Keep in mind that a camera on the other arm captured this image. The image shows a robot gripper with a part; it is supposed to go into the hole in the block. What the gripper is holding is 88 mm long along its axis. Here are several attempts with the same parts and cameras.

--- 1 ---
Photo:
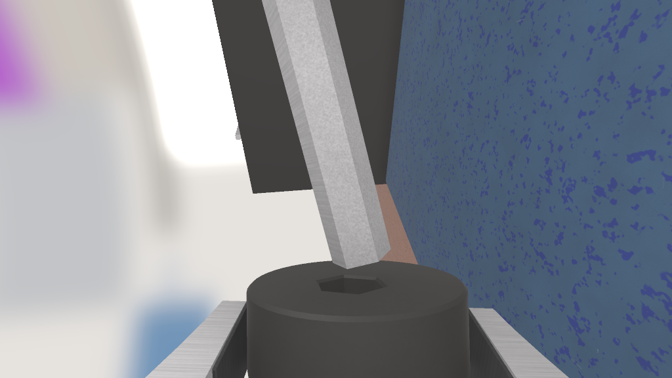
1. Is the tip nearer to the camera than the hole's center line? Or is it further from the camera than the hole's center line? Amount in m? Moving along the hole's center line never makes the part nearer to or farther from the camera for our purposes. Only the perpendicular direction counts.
further, 0.0007 m
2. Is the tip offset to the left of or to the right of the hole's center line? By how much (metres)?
right, 0.0032 m

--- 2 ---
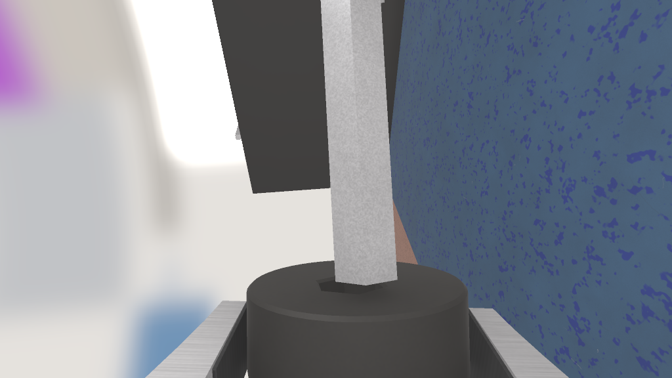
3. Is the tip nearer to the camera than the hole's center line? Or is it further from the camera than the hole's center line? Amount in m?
nearer, 0.0093 m
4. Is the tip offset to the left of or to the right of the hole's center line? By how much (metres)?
right, 0.0041 m
